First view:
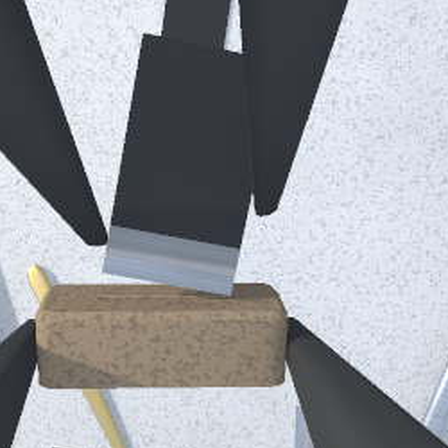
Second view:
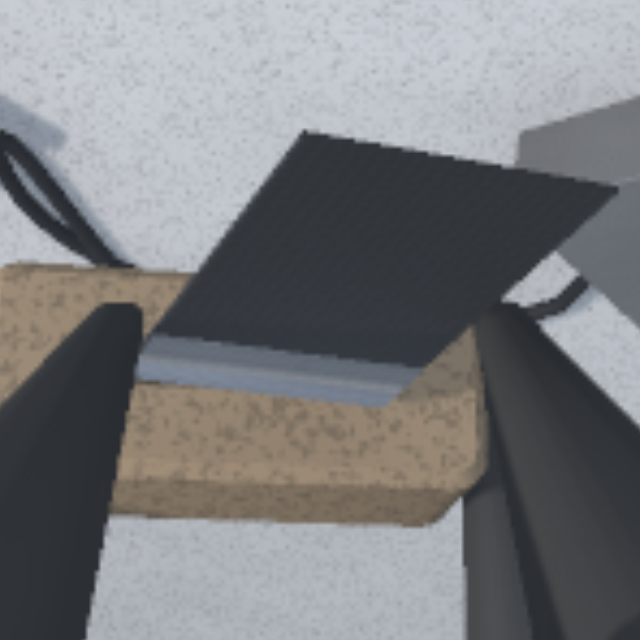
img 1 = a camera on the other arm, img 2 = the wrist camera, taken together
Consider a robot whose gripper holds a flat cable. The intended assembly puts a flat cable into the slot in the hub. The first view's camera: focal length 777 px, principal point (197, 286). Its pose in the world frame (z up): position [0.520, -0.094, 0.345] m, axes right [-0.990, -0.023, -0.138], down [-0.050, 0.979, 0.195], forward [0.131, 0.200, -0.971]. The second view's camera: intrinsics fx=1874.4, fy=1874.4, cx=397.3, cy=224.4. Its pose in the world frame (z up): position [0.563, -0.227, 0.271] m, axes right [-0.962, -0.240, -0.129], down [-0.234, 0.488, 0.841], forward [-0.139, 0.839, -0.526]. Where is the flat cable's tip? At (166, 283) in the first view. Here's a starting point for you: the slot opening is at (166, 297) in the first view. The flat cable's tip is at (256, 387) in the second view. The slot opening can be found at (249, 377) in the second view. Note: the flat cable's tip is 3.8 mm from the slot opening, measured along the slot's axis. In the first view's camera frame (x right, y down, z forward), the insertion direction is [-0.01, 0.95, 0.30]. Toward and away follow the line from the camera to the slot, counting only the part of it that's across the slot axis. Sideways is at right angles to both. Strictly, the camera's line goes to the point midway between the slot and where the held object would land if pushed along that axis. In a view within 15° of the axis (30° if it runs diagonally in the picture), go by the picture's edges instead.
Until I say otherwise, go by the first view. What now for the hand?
Swing the flat cable's rear end 11° to the left and 4° nearer to the camera, pivoting on its leading end. Move the flat cable 2.4 mm further from the camera. Then slide it straight in.
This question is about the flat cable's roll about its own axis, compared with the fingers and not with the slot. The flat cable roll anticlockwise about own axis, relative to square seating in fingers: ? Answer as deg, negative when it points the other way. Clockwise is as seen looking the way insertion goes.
+1
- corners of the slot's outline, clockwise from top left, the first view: (100, 296), (232, 295), (232, 298), (99, 299)
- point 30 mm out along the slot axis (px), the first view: (165, 154)
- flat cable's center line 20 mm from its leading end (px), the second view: (332, 306)
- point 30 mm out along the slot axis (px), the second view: (303, 263)
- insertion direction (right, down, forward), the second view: [-0.23, 0.40, 0.89]
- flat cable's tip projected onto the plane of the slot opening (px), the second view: (250, 400)
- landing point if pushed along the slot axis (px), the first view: (166, 301)
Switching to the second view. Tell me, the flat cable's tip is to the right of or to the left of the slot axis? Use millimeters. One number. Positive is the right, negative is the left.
+1.0
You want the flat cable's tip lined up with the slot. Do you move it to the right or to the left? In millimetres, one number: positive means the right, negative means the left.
-1.0
